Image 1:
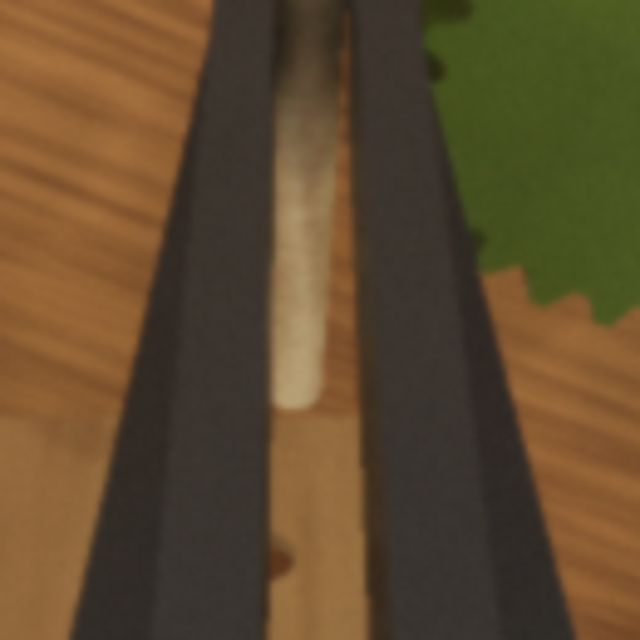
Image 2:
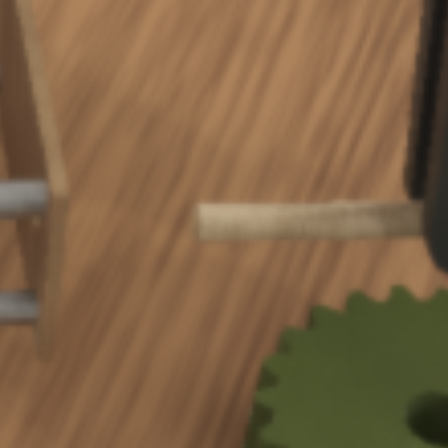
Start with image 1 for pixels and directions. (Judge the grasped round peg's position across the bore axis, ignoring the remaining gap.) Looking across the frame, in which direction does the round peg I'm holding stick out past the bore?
To the right.

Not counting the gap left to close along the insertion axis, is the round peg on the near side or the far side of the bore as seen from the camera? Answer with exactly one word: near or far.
far

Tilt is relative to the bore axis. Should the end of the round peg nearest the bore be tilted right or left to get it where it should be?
right

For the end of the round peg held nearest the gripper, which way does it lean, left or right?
right

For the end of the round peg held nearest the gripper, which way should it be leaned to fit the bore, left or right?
left
